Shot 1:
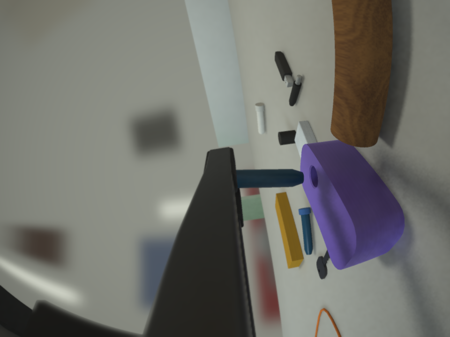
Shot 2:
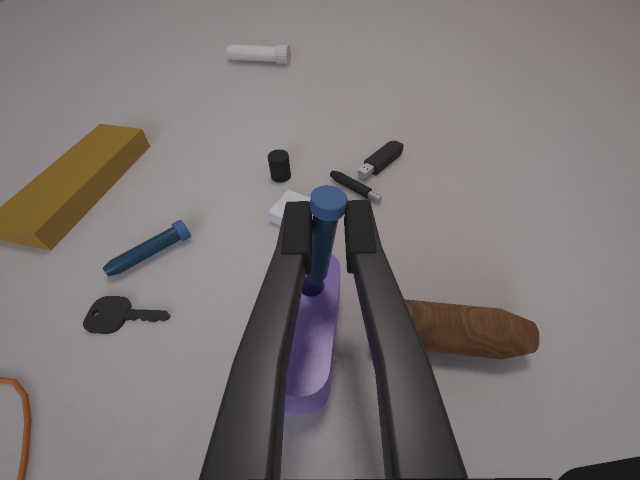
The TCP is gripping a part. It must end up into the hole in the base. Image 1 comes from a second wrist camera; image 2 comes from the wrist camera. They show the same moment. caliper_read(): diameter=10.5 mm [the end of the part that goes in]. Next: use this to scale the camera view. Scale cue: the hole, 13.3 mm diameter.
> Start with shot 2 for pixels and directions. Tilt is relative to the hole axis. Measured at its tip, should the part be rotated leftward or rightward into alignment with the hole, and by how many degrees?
Rightward, 8°

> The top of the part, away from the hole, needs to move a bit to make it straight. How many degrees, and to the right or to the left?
8° to the left

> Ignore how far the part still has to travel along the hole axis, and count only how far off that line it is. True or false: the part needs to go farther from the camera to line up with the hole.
True

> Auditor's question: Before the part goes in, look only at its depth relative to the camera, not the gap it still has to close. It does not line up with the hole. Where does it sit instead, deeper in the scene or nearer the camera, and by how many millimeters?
Nearer the camera, 3 mm

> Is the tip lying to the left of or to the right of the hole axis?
Right

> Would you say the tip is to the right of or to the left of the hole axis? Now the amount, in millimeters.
2 mm right

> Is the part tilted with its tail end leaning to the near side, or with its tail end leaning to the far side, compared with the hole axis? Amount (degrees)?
1 deg to the far side

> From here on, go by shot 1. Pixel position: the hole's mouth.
(313, 176)

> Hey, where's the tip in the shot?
(302, 177)

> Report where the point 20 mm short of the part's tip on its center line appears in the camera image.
(269, 178)

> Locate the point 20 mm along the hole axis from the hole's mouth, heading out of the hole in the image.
(282, 182)

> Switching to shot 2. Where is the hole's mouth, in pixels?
(311, 285)

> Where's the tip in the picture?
(315, 279)

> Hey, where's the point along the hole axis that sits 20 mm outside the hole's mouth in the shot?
(309, 263)

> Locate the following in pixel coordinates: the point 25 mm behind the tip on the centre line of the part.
(320, 248)

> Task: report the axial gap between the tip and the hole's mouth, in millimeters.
8

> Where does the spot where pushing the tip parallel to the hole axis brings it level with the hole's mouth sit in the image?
(316, 288)

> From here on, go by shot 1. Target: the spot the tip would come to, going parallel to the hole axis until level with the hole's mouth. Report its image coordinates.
(315, 175)

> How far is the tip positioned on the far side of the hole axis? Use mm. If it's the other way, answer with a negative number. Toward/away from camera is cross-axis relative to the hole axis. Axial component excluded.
-3
